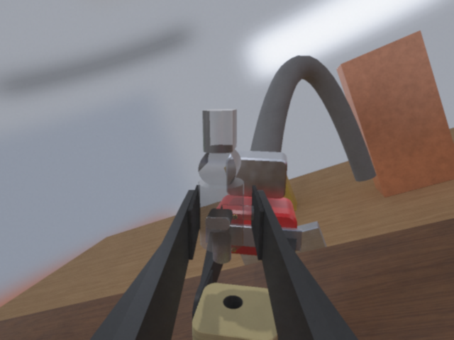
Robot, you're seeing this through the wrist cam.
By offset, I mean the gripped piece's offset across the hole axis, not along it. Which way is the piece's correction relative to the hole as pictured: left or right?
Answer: Right
